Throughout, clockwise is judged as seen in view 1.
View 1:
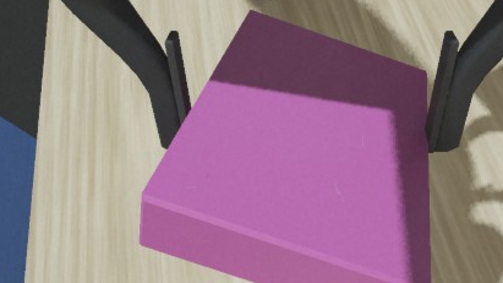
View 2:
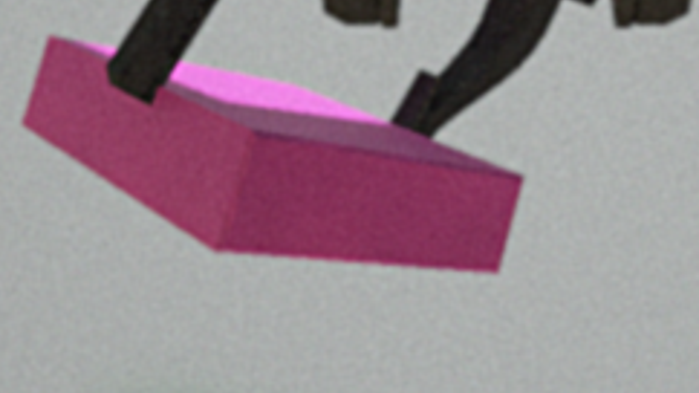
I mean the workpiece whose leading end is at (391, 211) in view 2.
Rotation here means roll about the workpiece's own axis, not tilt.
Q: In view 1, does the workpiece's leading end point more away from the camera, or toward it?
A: Away
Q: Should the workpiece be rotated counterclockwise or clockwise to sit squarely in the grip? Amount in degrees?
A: 16° counterclockwise
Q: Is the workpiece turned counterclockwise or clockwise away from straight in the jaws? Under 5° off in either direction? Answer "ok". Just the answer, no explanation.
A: Clockwise
